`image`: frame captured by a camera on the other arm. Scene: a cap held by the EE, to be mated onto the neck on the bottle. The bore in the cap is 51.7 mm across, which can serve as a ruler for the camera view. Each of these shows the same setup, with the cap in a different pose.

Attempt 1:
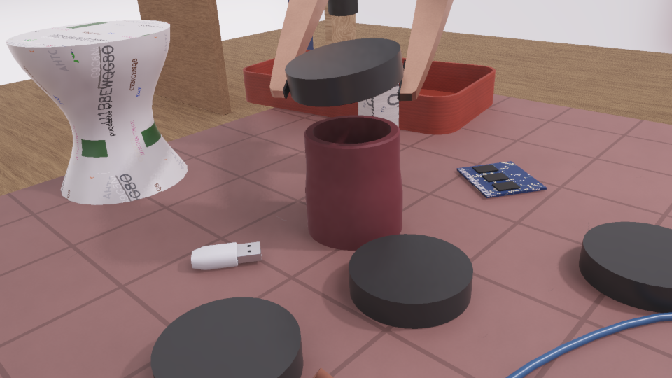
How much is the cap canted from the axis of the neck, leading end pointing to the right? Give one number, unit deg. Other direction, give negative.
+9

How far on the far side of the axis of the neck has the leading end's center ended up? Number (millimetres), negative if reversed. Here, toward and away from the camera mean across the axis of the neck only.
-8.1

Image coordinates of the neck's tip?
[351, 129]

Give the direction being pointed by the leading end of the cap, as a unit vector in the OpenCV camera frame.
[0.19, 0.85, 0.50]

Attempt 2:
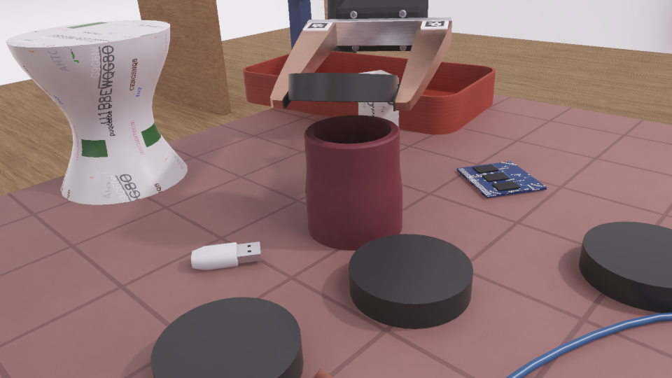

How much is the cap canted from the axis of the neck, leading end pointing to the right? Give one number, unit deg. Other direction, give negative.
-3

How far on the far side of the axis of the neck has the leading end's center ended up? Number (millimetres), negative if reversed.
+3.6

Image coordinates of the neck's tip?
[351, 129]

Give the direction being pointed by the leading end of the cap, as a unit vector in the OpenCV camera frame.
[-0.01, 0.98, 0.18]

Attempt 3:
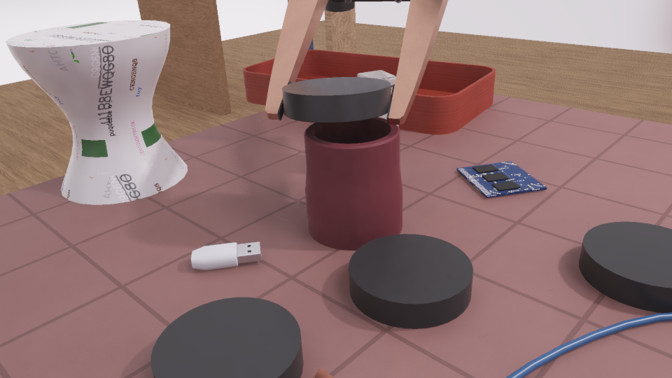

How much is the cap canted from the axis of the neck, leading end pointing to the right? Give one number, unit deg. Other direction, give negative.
0

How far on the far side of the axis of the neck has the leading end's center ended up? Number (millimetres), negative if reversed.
+4.6

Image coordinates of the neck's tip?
[351, 129]

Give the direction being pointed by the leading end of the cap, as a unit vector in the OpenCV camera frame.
[0.04, 0.94, 0.35]

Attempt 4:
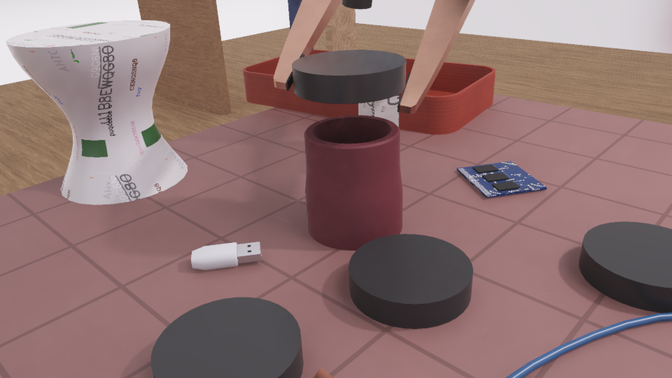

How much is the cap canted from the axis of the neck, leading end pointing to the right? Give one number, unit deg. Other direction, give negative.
0

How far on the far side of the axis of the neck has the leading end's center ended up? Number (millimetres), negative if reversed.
-2.6

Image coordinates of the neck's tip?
[351, 129]

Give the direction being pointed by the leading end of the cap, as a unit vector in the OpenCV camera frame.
[0.04, 0.90, 0.43]

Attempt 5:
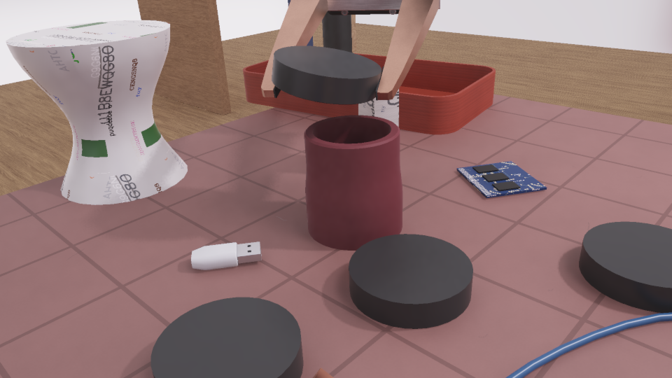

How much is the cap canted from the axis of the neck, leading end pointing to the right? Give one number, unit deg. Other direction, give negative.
-11

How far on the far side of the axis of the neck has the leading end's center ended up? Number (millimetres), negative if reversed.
+11.3

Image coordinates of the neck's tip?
[351, 129]

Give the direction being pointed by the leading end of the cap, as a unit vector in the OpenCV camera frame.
[-0.15, 0.87, 0.47]

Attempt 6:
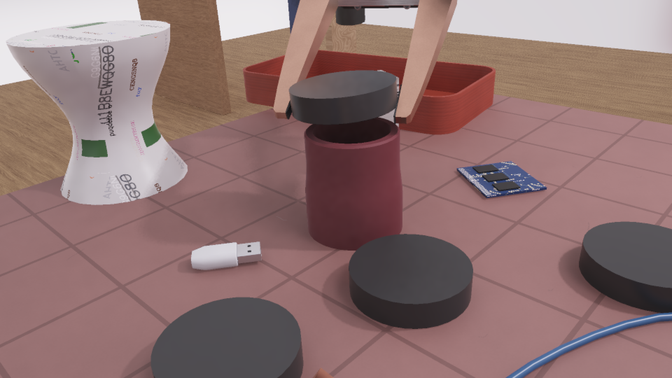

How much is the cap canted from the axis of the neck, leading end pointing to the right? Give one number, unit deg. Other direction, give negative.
+4

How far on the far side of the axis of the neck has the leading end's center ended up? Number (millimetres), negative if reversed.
+6.8

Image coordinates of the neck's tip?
[351, 129]

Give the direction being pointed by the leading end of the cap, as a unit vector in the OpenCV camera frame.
[0.11, 0.90, 0.41]

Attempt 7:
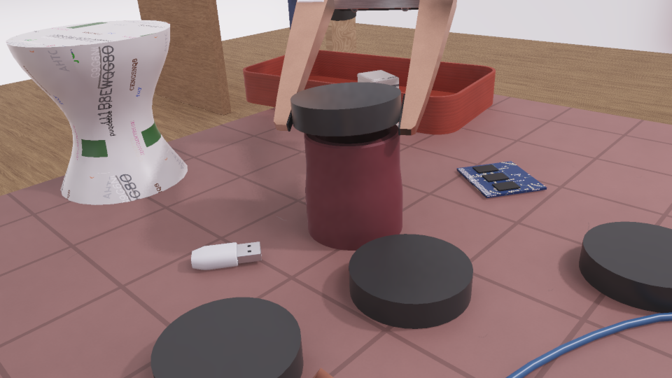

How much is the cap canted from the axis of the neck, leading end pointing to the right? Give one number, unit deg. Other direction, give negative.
+2

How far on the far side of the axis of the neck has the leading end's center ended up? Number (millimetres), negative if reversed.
-2.1

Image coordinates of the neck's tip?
[351, 129]

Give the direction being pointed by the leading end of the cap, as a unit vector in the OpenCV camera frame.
[0.07, 0.92, 0.40]

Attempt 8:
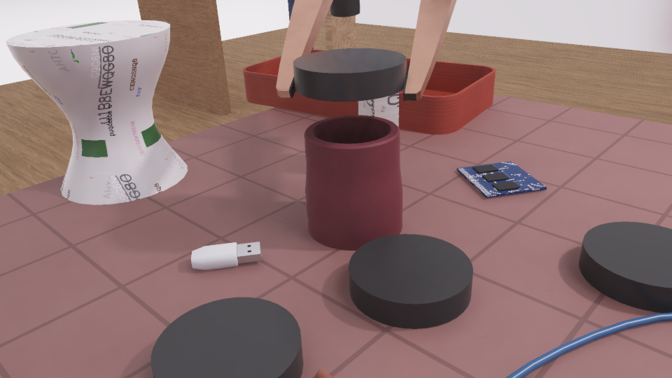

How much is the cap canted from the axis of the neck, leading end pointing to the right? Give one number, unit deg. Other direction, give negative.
0

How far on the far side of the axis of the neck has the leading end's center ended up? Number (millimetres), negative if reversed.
0.0

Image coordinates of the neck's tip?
[351, 129]

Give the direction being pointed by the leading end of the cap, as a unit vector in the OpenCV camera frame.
[0.04, 0.90, 0.43]
